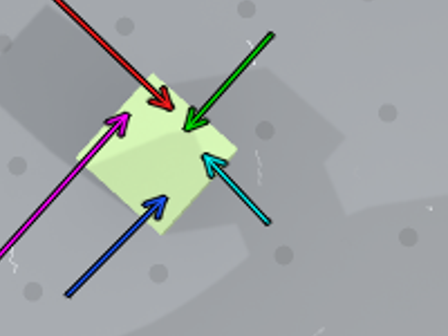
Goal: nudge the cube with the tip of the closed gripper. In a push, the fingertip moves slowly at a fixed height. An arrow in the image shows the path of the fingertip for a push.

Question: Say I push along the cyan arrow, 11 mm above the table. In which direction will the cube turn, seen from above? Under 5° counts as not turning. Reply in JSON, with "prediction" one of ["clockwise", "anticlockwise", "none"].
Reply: {"prediction": "anticlockwise"}
